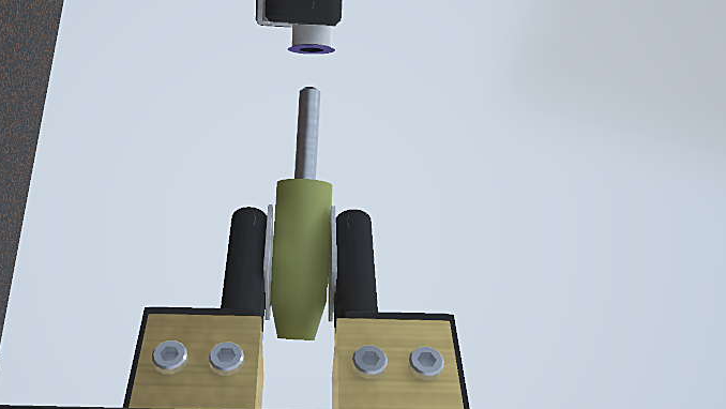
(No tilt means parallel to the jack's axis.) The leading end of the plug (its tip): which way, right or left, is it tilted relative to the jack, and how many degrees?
Right, 2°
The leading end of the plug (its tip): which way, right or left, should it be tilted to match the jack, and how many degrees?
Left, 2°
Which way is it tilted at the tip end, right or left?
right
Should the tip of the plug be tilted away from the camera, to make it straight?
No
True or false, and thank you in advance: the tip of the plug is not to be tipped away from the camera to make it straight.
True
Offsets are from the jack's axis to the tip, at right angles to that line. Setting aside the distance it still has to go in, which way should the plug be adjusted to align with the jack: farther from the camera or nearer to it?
Farther
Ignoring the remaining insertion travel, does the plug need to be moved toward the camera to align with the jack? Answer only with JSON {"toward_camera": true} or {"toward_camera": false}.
{"toward_camera": false}
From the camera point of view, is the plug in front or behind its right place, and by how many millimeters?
In front, 2 mm
